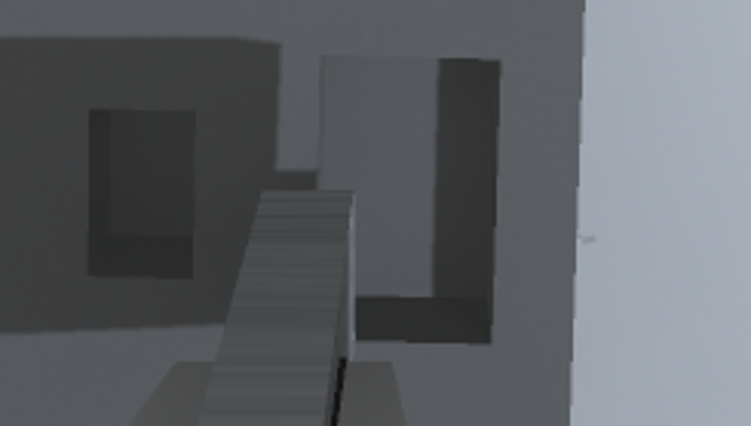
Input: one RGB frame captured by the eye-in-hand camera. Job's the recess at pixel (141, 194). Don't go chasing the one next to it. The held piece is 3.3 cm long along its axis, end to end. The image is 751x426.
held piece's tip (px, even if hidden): [310, 259]
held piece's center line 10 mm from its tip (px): [297, 331]
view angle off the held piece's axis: 32°
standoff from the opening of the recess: 2.3 mm
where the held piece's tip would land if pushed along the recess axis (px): [312, 245]
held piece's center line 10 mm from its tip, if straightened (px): [298, 326]

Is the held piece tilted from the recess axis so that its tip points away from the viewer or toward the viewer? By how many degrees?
2° toward

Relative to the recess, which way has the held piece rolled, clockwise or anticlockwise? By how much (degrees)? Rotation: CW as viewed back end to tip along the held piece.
2° anticlockwise

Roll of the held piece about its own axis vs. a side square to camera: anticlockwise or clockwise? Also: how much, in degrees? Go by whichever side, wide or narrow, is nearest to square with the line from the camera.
10° anticlockwise
